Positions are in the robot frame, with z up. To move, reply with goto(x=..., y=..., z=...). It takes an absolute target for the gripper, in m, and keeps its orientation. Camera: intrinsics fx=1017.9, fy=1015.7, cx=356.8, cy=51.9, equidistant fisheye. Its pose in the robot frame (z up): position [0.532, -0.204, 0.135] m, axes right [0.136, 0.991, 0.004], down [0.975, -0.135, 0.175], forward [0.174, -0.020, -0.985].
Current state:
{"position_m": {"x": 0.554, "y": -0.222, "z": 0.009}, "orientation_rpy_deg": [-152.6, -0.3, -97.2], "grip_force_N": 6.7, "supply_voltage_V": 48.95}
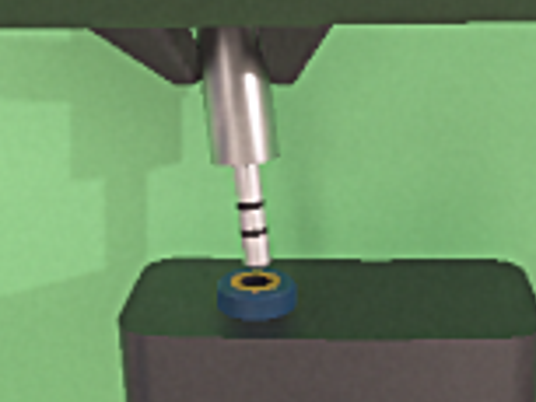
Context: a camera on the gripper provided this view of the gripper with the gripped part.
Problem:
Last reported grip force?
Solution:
6.7 N
